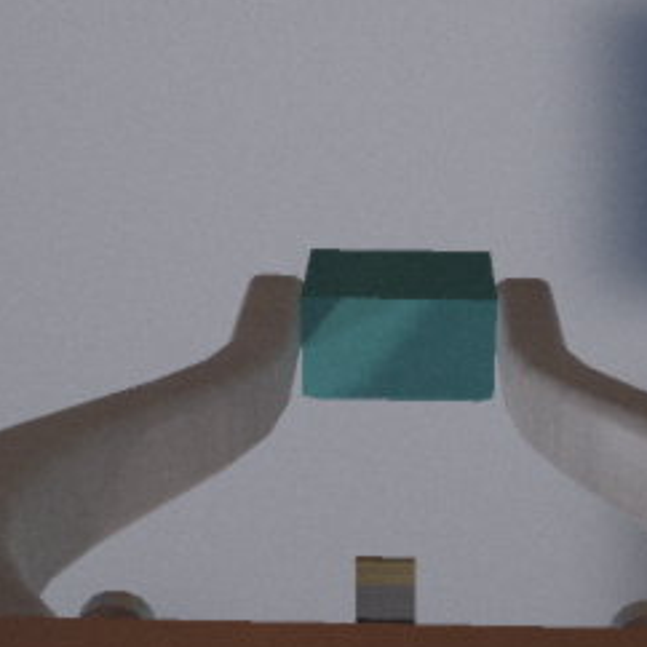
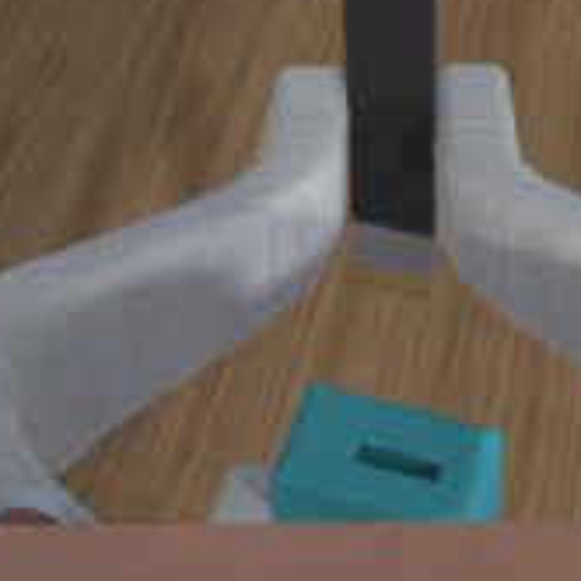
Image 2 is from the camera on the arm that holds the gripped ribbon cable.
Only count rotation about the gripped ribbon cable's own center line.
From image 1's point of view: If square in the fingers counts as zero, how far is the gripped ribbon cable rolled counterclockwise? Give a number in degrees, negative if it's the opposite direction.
16
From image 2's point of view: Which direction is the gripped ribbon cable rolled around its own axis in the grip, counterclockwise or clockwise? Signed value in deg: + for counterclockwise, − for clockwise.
-16
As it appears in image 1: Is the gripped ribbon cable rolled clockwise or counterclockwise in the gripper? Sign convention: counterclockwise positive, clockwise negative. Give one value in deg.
16
